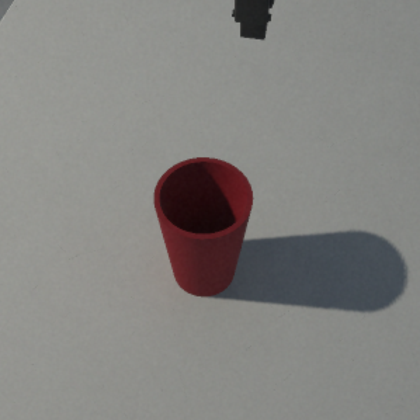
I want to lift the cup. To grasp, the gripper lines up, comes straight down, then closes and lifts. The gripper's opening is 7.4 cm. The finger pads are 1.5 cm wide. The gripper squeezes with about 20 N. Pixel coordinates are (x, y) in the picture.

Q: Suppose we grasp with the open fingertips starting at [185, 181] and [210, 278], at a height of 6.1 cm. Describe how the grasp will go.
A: It's held firmly, and lifts cleanly.
